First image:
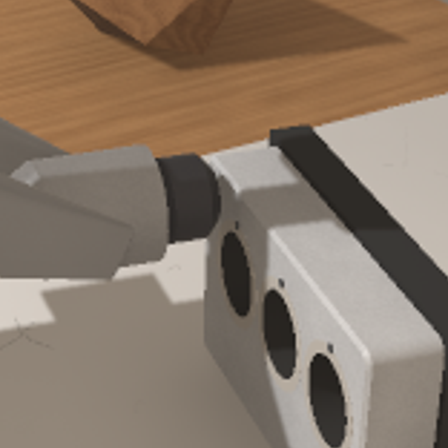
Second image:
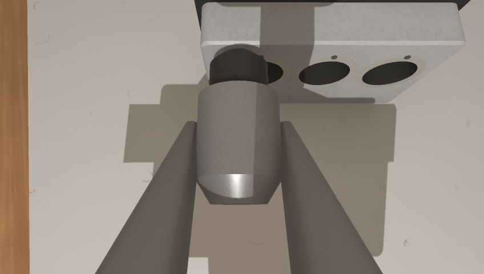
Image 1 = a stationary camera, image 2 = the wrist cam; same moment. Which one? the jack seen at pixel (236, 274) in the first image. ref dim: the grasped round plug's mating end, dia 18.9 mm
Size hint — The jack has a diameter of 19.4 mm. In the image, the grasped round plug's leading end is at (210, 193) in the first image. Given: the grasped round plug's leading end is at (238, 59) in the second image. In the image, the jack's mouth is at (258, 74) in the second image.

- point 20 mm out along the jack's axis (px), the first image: (150, 288)
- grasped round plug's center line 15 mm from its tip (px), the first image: (145, 203)
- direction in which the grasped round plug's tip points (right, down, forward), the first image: [0.96, -0.17, 0.24]
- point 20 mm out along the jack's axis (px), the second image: (259, 122)
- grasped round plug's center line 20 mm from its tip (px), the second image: (238, 117)
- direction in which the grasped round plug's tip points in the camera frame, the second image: [0.00, -0.97, 0.25]
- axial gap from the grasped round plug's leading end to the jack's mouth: 4 mm
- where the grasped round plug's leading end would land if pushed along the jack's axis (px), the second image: (238, 50)
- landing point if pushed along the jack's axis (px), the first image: (226, 191)
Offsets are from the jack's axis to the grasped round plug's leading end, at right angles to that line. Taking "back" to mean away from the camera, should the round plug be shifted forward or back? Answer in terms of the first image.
back
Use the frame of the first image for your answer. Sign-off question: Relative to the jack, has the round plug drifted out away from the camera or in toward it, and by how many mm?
In toward the camera, 2 mm
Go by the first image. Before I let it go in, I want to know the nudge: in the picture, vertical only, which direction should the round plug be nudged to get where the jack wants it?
Down
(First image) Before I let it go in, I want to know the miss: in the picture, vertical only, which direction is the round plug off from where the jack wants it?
Up
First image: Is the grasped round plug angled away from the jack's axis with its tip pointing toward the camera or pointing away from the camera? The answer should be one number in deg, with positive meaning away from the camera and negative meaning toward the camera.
0
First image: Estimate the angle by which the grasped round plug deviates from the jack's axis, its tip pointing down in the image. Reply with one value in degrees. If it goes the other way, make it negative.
0
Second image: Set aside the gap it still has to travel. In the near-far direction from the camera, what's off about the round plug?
It's too near the camera.
